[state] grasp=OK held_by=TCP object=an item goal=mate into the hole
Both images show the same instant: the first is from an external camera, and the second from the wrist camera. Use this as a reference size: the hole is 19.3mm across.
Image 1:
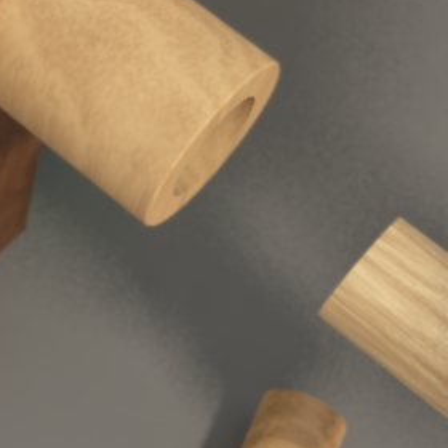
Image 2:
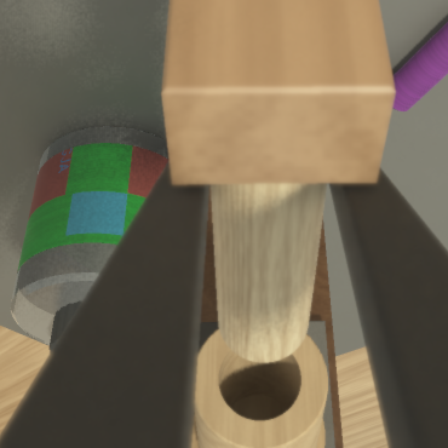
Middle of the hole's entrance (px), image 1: (214, 147)
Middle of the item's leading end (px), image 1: (358, 266)
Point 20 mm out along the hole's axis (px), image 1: (319, 227)
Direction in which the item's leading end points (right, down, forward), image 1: [-0.72, -0.62, 0.29]
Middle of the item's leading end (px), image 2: (263, 318)
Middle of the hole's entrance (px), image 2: (259, 378)
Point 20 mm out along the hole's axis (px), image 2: (261, 340)
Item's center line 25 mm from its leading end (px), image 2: (265, 256)
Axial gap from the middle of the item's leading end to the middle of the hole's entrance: 28.0 mm
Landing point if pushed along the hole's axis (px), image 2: (261, 373)
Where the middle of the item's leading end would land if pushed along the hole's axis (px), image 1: (211, 152)

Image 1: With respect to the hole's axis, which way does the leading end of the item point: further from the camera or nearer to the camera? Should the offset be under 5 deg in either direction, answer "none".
none

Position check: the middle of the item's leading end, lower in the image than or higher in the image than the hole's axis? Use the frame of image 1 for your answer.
Lower

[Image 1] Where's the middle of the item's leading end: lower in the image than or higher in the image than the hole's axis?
Lower

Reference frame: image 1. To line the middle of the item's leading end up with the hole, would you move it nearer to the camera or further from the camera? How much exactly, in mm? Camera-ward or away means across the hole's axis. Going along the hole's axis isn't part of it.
0.8 mm nearer

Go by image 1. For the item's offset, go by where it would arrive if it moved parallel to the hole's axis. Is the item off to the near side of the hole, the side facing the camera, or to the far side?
far
